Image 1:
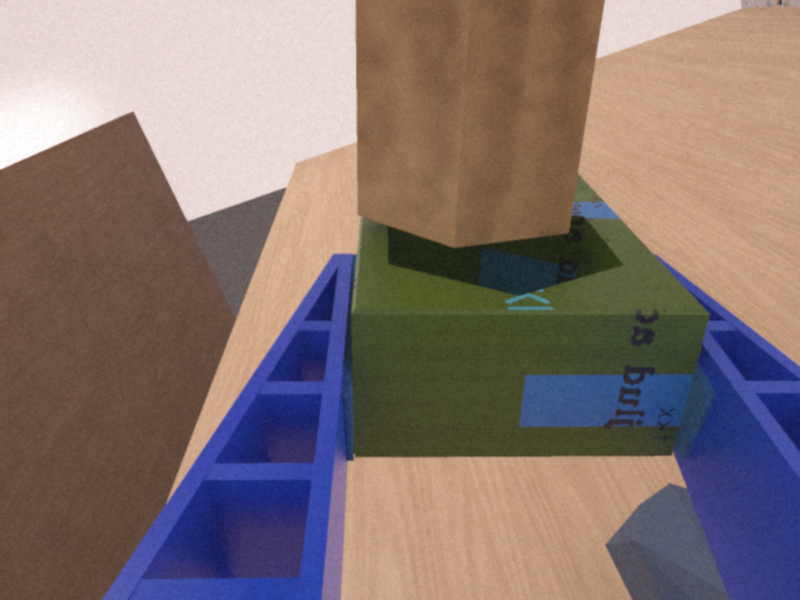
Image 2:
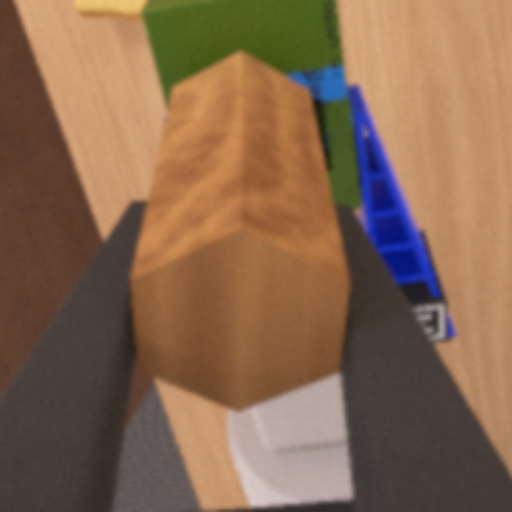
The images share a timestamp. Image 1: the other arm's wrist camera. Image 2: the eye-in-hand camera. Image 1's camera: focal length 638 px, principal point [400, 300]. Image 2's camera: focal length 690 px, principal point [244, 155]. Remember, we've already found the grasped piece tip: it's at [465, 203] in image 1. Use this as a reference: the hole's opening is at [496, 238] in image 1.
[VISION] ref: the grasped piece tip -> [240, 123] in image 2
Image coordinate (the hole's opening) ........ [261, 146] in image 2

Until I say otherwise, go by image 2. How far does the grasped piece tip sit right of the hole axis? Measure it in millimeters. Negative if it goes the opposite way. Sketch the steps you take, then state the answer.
Tip at [240, 123], hole at [261, 146]
Gap along the axis ≈ 2.5 mm
Pushed straight in, it lands at [240, 118]
Its miss has a component of 21.2 px left
Scale that way ≈ 4.34 px/mm
Offset = 21.2 / 4.34 = 4.9 mm
Final answer: -4.9
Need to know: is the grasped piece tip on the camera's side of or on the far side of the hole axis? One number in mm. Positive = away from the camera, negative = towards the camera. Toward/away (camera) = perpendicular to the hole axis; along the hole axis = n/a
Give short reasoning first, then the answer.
Image 2: tip at [240, 123], hole at [261, 146]
Image 1: tip at [465, 203], hole at [496, 238]
Let g be the gap along the axis, d the offset away from image 2's camera, and s the offset to the right in image 2
s ≈ -4.9 mm
In image 2 it looks -5.3 mm out along the axis: 0.47 g + 0.88 d + 0.03 s = -5.3
In image 1 it looks 5.0 mm out along the axis: 0.93 g - 0.37 d + 0.01 s = 5.0
Solving: g = 2.6 mm, d = -7.2 mm
Final answer: -7.2
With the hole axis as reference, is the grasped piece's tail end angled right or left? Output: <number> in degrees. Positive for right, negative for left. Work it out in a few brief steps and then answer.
Tip at [240, 123]
50 mm back along its center line: [239, 261]
If it were straight, that would be at [236, 259]
The difference has a component of 2.8 px right
At about 6.2 px/mm, that's 2.8 / 6.2 = 0.5 mm
Its tail end leans asin(0.5 / 50) = 1° that way, so its tip points left
Final answer: 1
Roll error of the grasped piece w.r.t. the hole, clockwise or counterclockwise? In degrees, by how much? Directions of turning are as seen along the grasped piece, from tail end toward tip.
11 degrees clockwise
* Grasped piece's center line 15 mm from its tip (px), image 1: [473, 102]
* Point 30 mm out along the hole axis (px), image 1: [516, 9]
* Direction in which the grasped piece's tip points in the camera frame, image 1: [-0.02, 0.88, 0.47]
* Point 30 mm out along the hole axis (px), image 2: [264, 217]
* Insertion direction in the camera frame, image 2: [0.01, -0.48, 0.88]
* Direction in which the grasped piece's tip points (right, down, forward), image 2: [0.00, -0.49, 0.87]
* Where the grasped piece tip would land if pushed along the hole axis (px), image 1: [464, 219]
